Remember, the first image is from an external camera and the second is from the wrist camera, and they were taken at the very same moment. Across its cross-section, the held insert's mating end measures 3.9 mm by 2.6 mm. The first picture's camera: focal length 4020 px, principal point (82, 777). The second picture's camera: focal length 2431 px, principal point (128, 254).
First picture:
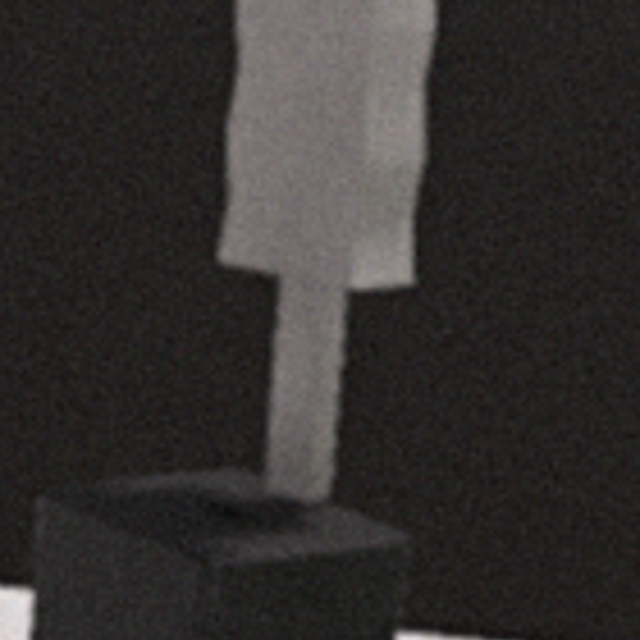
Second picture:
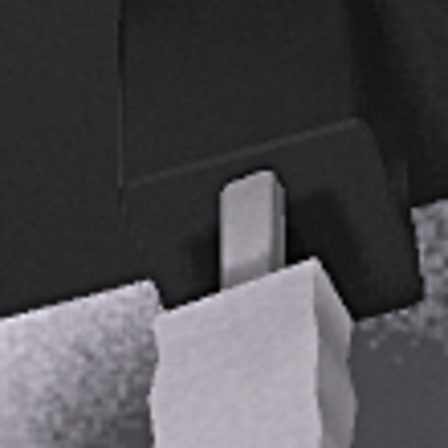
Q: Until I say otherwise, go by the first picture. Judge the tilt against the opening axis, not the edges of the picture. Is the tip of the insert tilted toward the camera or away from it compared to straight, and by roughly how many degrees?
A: Toward the camera, 1.9°

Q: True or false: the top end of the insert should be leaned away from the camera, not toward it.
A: False

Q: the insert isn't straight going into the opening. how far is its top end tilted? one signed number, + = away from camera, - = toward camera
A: +1.9°

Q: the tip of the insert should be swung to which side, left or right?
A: left

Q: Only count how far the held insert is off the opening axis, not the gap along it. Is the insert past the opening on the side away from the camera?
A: Yes

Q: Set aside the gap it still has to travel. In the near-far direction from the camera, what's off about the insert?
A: It's too far from the camera.

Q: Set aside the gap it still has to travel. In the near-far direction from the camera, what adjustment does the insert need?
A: Move it nearer the camera.

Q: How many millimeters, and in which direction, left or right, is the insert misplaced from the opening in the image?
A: 4.5 mm, right
